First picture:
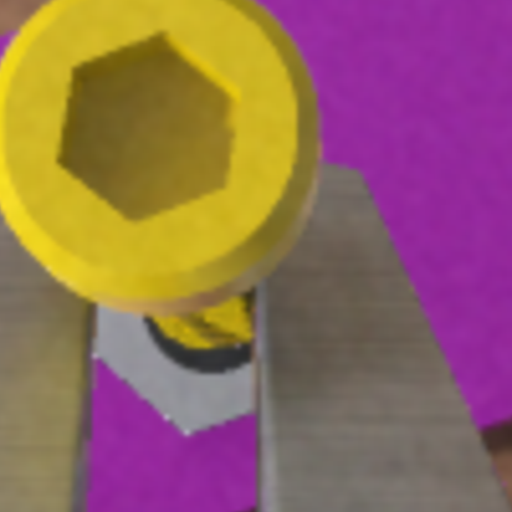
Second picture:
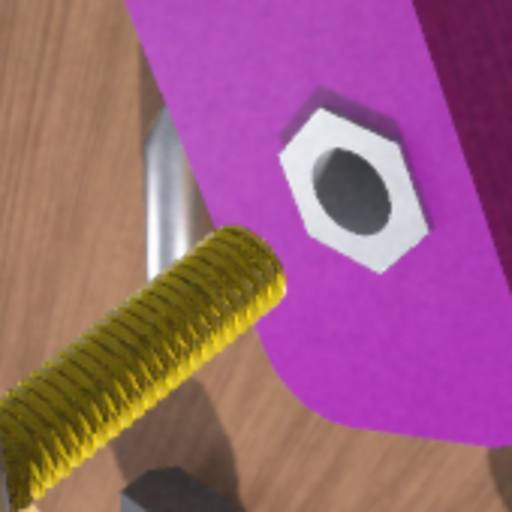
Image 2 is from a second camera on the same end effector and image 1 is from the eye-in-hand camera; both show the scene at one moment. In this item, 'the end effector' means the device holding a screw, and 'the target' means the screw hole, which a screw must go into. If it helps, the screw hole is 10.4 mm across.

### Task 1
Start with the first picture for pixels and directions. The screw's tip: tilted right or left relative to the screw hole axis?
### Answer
Right
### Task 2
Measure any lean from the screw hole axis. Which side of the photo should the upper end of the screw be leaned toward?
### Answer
The right.
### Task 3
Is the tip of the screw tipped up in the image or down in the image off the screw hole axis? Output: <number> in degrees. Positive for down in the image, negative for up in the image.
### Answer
0.0
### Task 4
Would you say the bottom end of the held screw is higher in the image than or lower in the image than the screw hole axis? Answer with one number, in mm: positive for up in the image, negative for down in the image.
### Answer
0.0
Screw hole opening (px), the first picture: (211, 304)
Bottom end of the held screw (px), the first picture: (213, 278)
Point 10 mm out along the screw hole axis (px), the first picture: (213, 288)
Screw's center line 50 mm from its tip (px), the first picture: (159, 150)
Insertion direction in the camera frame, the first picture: [0.01, 0.26, 0.97]
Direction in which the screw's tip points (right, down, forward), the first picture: [0.08, 0.26, 0.96]
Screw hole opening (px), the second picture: (350, 192)
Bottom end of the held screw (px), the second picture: (251, 262)
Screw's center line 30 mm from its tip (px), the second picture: (35, 434)
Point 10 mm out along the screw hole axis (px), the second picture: (287, 236)
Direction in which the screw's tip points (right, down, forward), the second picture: [0.75, -0.55, 0.38]
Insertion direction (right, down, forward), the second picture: [0.76, -0.49, 0.42]
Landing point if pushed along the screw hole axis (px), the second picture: (350, 193)
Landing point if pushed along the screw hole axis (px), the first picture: (209, 304)
